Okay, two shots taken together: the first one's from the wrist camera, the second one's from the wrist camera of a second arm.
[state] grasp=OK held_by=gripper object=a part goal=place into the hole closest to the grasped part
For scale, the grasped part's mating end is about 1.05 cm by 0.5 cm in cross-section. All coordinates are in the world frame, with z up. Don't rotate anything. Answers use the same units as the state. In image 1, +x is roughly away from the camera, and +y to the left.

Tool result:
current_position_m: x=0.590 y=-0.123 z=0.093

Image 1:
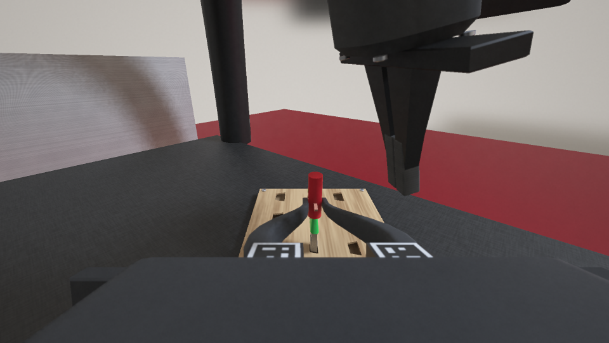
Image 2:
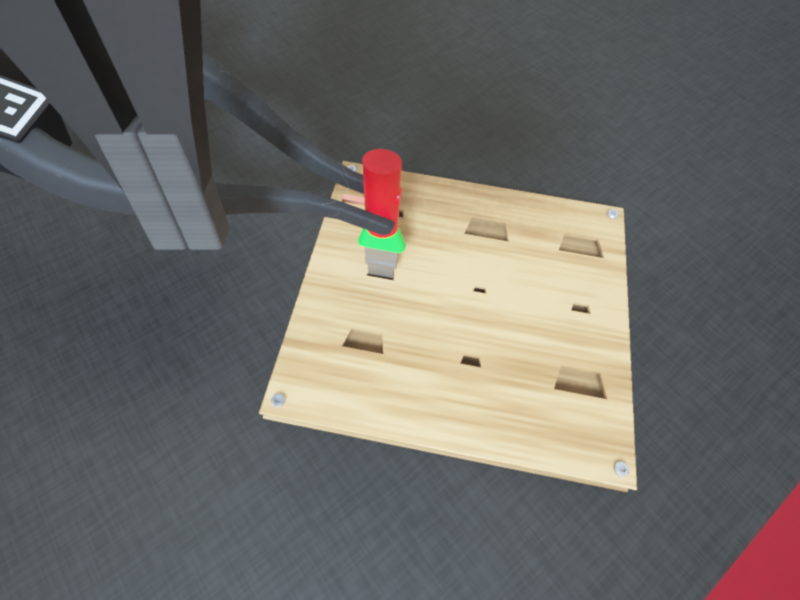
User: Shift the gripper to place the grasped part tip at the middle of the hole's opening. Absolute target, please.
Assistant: x=0.590 y=-0.123 z=0.093
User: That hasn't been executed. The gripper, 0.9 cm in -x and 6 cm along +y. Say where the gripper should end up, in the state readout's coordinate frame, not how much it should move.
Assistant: x=0.581 y=-0.063 z=0.093
